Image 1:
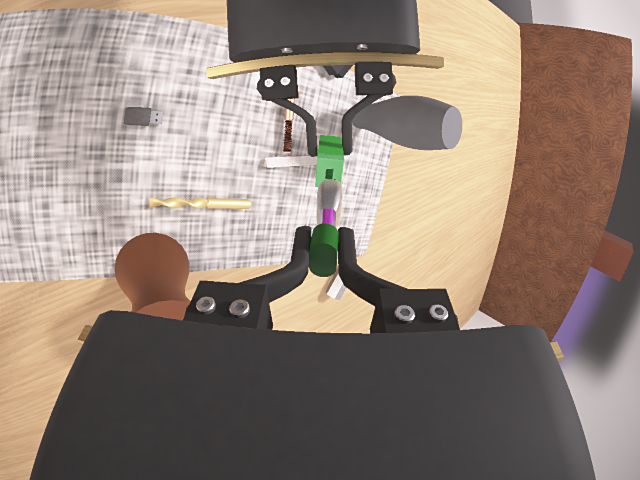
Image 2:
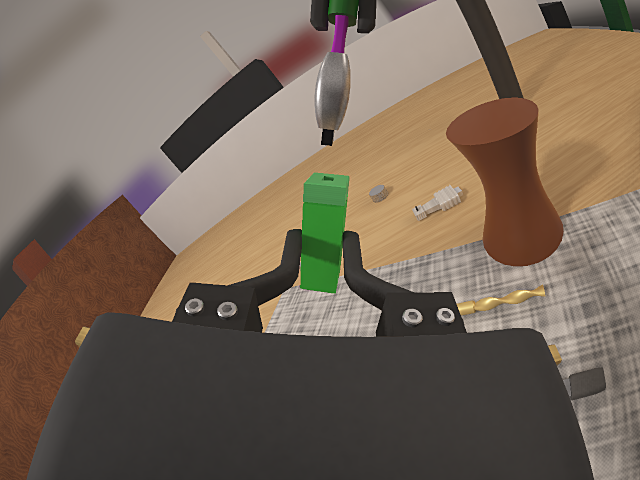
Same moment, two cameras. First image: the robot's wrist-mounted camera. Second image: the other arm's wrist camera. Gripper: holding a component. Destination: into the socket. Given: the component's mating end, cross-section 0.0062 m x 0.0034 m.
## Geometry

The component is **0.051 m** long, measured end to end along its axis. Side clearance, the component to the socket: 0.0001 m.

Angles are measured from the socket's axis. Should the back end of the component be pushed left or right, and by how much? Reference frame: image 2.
Left, 3°

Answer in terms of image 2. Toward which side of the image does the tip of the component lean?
Left

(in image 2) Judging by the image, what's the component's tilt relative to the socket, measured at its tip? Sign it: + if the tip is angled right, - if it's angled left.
-3°

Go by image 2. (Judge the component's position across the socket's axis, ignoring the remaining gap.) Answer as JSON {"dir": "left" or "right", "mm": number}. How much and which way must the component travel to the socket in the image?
{"dir": "right", "mm": 1}

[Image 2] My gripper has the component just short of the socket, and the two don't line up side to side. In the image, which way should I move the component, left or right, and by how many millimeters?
Right, 1 mm
